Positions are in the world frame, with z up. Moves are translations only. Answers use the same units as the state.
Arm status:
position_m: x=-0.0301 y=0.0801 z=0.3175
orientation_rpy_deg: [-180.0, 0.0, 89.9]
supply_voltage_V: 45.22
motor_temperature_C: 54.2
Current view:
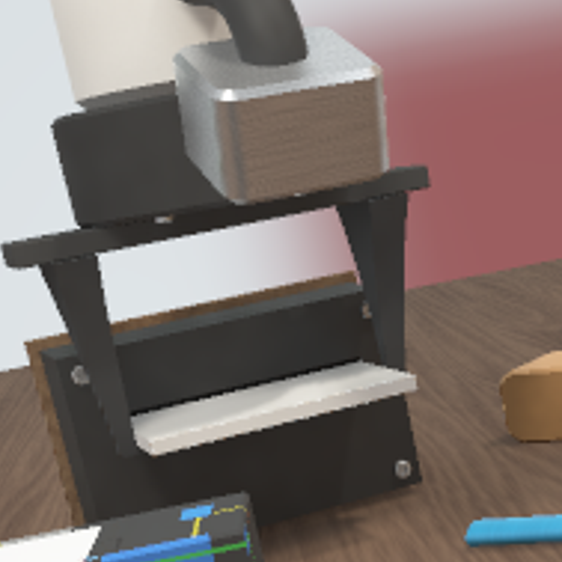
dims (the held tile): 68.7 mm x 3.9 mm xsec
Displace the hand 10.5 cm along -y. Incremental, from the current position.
x=0.0000 y=-0.1050 z=0.0000
